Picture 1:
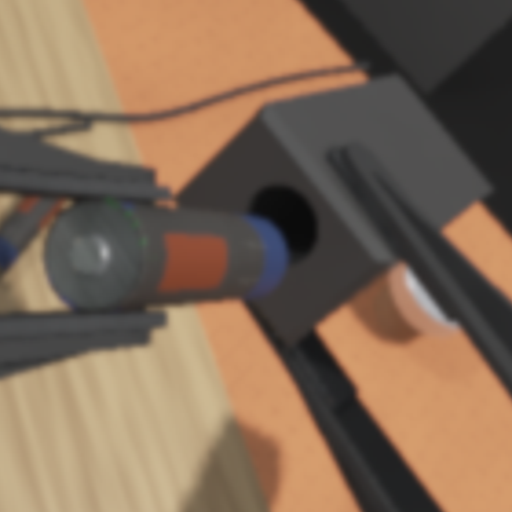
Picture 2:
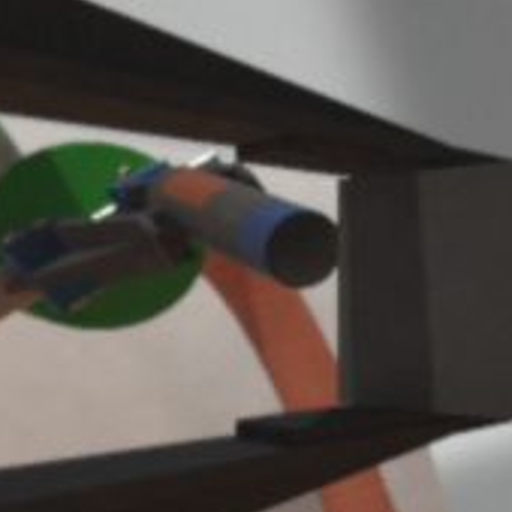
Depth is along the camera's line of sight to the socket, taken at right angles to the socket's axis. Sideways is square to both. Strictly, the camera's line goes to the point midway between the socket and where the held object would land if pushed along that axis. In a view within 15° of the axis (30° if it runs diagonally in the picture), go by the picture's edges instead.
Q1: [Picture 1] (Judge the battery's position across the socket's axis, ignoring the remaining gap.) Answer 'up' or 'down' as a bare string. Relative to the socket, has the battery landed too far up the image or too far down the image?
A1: down
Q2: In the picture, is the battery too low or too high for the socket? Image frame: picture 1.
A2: It's too low in the picture.
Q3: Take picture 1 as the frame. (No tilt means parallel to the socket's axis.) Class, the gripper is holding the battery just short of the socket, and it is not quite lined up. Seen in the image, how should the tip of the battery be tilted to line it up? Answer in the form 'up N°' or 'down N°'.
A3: up 10.3°
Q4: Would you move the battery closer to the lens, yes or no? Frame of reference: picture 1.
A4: No
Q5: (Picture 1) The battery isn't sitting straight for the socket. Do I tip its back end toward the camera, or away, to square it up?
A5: Away
